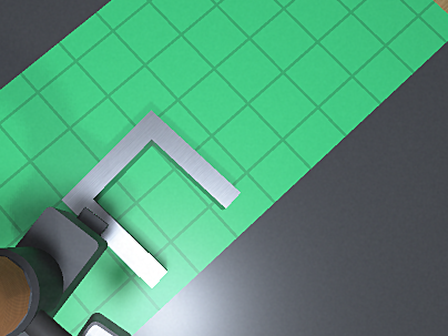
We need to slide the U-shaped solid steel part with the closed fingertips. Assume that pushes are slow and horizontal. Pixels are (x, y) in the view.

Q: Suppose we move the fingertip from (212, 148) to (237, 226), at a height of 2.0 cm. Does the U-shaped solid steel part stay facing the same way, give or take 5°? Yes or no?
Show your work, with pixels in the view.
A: In the view, it goes mostly down.
The center of mass is at (142, 189).
The push's line passes right of the center of mass.
Pushing down, right of the center of mass, turns it clockwise.
Answer: No
